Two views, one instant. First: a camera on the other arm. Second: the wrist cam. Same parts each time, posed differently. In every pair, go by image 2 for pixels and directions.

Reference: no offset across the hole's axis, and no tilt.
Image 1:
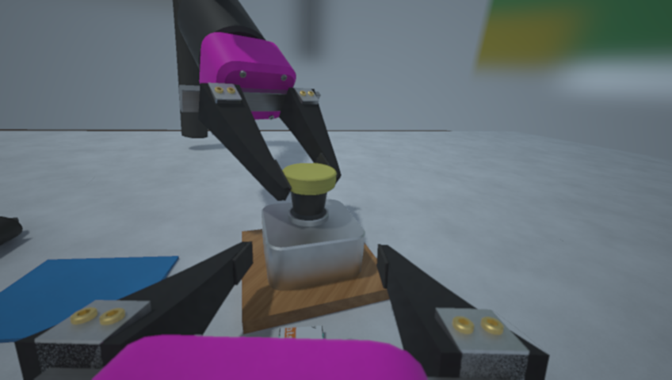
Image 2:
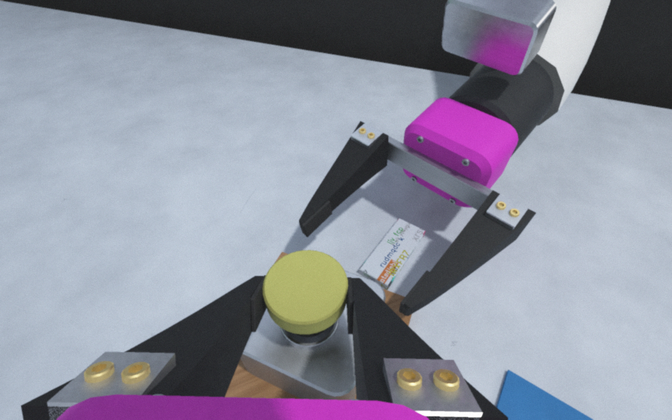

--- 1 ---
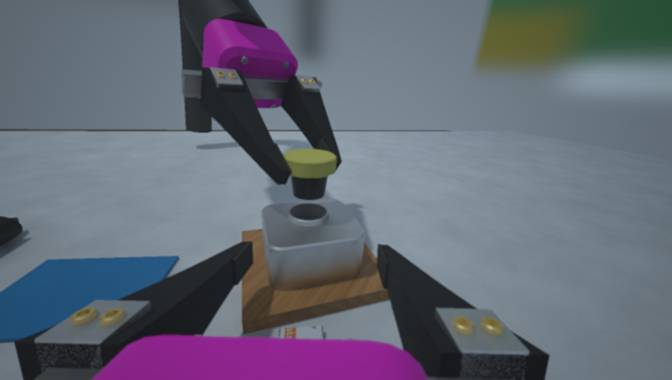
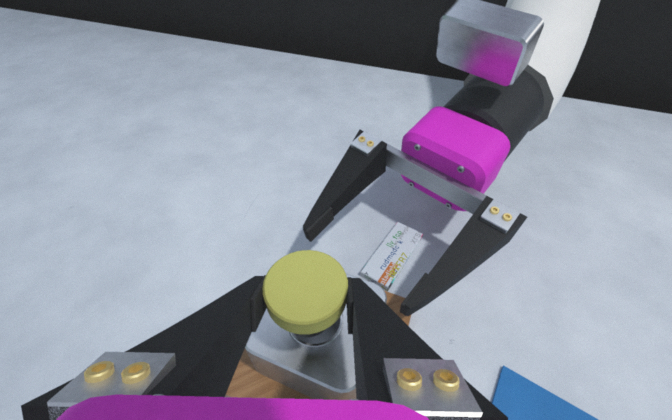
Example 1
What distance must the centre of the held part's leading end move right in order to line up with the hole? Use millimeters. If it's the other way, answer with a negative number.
+3.2
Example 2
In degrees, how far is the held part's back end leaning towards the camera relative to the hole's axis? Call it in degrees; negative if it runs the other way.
0
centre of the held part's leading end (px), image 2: [308, 314]

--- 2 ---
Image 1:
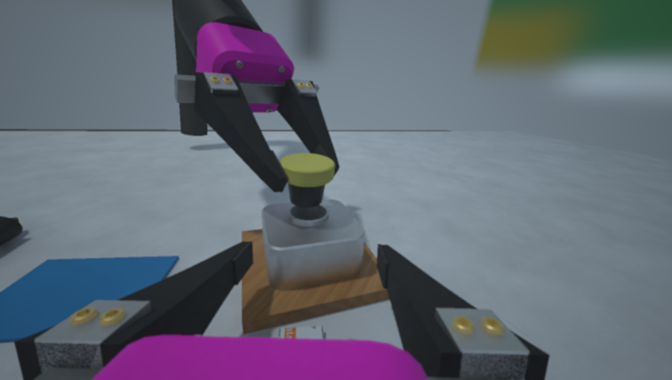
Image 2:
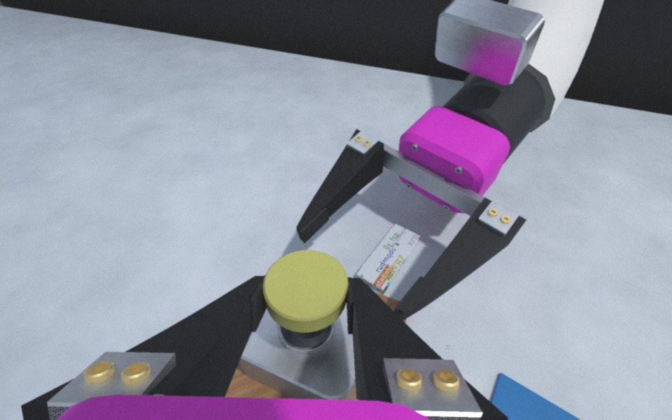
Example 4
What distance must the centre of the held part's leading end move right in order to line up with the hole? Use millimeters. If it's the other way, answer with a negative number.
-1.2
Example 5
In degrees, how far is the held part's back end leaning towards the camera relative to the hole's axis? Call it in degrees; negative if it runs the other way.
-3
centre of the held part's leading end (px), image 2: [307, 316]

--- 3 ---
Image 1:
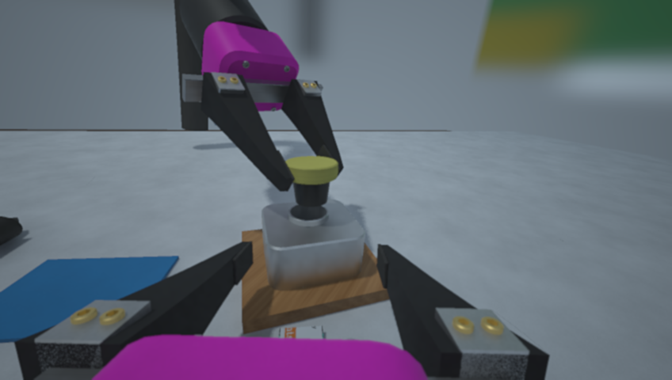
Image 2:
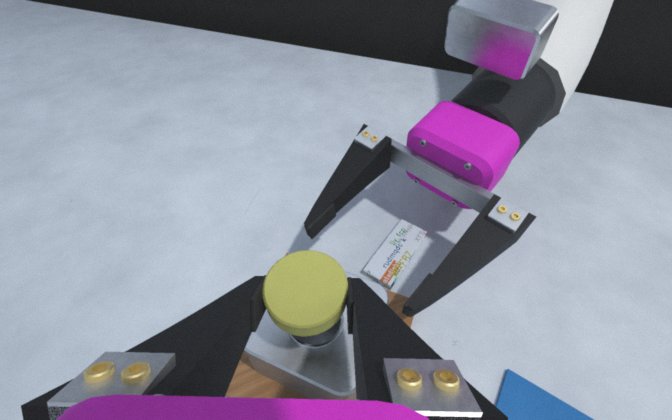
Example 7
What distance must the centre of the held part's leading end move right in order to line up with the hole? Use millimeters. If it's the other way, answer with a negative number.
+2.8
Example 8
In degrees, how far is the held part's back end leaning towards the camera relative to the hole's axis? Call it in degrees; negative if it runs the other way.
+3
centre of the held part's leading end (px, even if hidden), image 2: [309, 312]

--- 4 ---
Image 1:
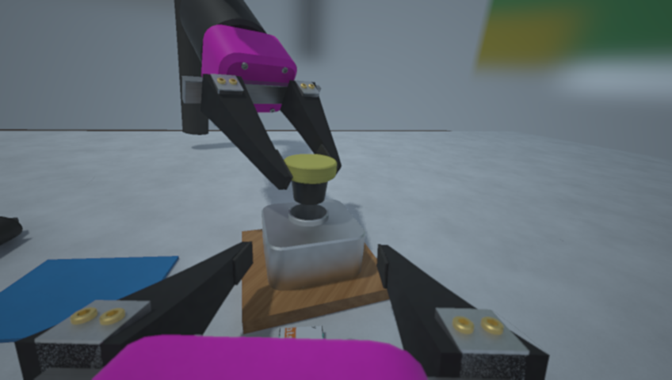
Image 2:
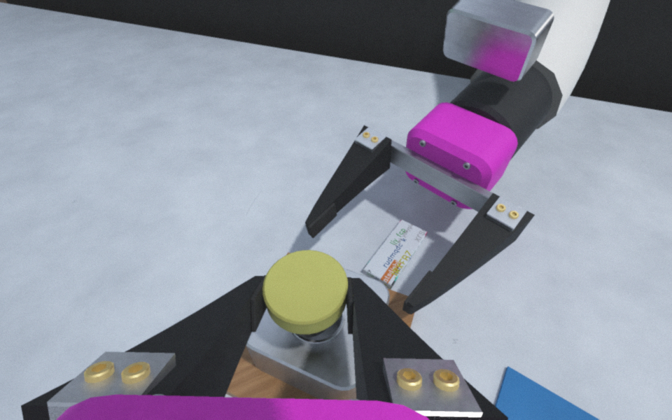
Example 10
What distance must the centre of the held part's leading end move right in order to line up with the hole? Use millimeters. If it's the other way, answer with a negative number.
+3.7
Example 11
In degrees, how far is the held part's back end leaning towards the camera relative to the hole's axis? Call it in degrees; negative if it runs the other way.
0
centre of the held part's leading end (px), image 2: [309, 314]
